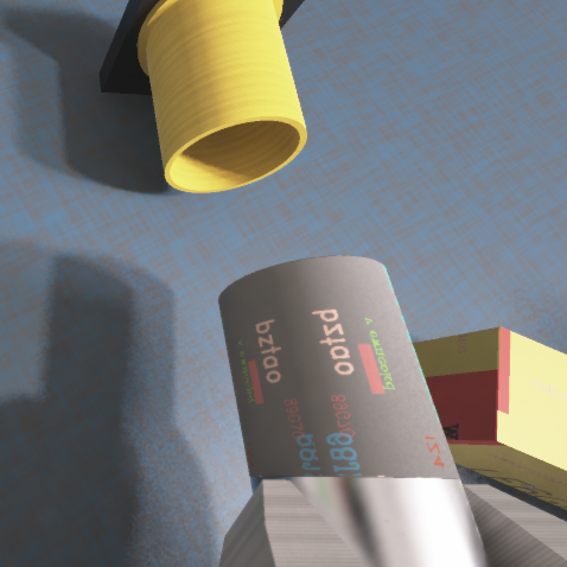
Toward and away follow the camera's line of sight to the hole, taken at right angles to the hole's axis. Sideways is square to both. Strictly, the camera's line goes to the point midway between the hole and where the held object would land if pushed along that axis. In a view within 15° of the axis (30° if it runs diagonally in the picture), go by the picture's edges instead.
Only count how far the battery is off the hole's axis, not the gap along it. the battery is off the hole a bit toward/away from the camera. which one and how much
toward, 8 mm

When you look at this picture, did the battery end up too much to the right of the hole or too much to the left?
right

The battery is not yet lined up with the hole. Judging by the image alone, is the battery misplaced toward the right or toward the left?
Toward the right

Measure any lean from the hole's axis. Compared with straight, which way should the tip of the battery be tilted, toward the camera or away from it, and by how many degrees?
Toward the camera, 8°
